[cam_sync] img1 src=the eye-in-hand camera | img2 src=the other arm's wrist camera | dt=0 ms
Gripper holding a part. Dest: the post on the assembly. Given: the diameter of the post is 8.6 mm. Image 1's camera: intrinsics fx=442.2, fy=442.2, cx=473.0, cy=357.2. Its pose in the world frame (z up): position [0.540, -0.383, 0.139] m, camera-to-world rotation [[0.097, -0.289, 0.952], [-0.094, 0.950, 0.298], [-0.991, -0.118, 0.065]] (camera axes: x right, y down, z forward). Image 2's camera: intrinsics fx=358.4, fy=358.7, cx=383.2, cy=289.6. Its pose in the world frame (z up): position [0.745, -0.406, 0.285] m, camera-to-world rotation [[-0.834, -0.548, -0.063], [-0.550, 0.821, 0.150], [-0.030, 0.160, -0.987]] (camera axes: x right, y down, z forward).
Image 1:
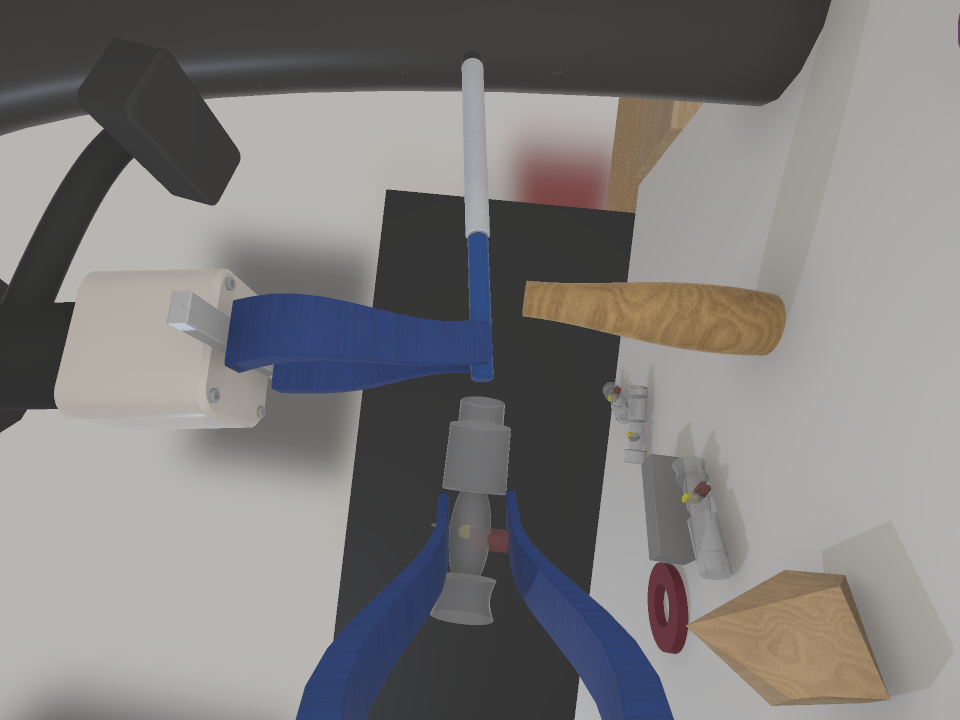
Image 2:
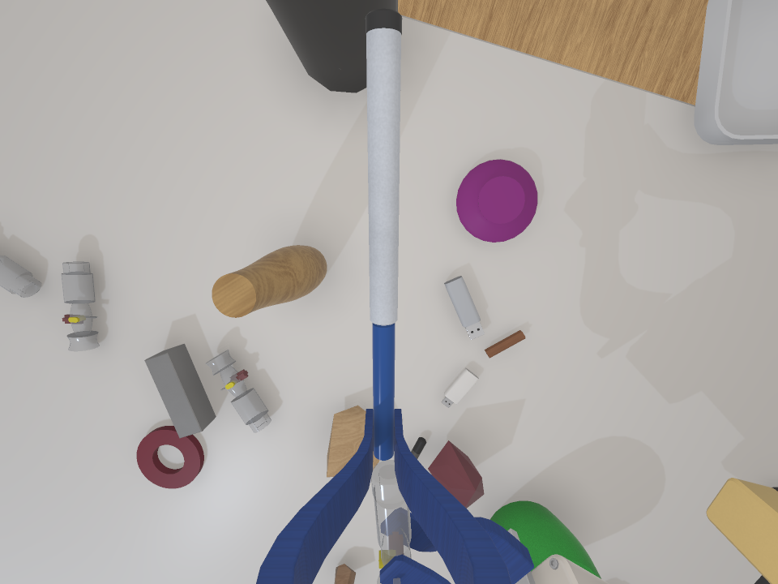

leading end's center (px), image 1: [482, 402]
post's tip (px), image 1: [482, 380]
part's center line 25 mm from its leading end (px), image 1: [475, 471]
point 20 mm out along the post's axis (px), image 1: [484, 433]
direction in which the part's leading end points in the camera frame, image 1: [0.10, -0.93, 0.35]
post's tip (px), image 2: [383, 454]
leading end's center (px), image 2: [389, 471]
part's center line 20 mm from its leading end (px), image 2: [392, 511]
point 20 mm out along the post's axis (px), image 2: [383, 491]
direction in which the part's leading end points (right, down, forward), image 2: [-0.07, -0.98, -0.19]
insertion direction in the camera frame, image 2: [0.00, -0.95, -0.31]
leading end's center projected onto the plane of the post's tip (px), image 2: [389, 454]
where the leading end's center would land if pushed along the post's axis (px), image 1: [482, 378]
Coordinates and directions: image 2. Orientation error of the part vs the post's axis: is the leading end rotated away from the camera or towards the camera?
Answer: away
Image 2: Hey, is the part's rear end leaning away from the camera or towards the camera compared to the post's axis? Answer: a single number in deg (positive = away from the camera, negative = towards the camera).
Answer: -7.4
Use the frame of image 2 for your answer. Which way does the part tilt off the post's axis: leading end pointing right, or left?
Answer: left
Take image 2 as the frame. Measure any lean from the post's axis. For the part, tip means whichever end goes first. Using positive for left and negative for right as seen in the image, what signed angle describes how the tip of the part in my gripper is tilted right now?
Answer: 4.2°
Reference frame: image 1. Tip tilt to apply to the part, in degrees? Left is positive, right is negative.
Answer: +7.3°
